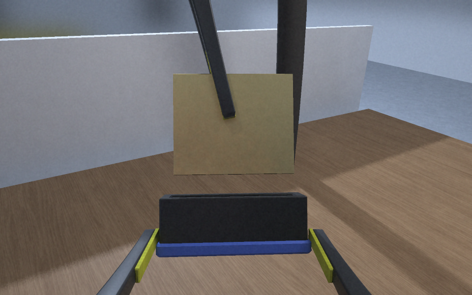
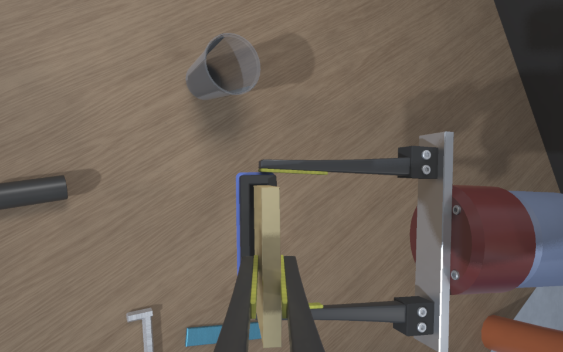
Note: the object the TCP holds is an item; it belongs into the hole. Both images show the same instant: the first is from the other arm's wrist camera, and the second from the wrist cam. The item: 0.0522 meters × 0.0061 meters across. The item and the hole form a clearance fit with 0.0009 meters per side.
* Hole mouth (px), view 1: [233, 195]
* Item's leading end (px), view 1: [234, 174]
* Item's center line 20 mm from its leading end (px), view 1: [233, 128]
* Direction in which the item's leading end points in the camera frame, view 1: [0.01, 1.00, -0.02]
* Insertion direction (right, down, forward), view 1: [0.01, 1.00, -0.02]
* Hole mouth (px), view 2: [259, 244]
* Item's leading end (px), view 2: [261, 246]
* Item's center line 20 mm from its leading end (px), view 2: [265, 254]
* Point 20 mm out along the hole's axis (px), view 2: [262, 252]
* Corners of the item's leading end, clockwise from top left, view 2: [253, 185], [268, 185], [269, 307], [255, 308]
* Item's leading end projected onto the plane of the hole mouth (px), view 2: [260, 243]
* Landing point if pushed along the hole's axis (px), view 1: [234, 195]
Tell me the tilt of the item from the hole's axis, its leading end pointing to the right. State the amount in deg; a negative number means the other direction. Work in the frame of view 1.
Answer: 0
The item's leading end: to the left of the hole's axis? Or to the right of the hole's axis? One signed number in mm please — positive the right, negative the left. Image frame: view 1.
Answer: 0.6
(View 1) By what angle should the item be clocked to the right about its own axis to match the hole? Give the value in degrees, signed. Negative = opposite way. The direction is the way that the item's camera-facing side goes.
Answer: 0
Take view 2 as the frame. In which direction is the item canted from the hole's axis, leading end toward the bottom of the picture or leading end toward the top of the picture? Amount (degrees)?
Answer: 0°
